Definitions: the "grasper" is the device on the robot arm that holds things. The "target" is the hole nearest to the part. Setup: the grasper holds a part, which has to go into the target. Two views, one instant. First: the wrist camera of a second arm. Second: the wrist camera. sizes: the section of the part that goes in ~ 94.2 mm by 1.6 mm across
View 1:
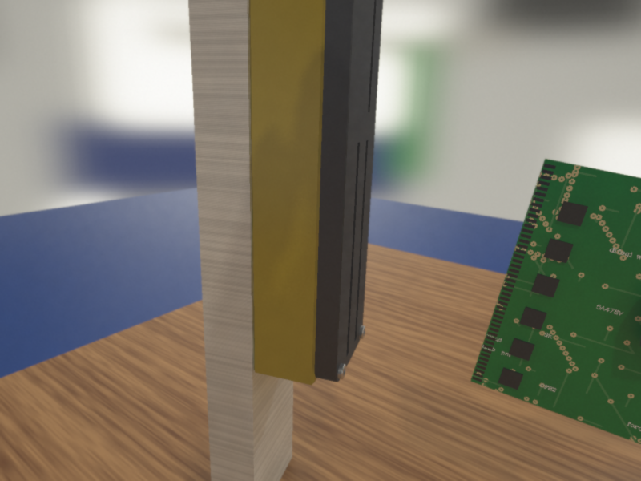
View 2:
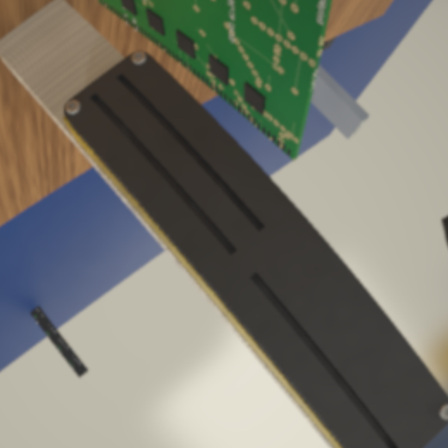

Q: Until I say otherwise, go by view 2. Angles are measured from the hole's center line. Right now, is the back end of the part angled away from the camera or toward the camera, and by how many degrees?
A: Away from the camera, 9 degrees
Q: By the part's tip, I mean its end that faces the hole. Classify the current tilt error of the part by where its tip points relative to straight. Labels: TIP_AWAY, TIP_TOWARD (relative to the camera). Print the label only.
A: TIP_TOWARD
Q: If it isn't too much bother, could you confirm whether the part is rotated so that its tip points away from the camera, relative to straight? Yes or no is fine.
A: No
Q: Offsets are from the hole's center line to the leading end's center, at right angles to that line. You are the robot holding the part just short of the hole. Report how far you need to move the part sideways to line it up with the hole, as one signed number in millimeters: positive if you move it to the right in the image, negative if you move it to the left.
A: -3 mm
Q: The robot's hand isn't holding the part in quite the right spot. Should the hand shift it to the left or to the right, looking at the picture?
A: It should shift it to the left.
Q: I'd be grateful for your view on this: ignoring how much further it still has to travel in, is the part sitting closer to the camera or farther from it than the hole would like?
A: farther
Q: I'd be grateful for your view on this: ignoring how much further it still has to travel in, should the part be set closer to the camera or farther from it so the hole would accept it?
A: closer
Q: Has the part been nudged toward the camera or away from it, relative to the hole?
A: Away from it
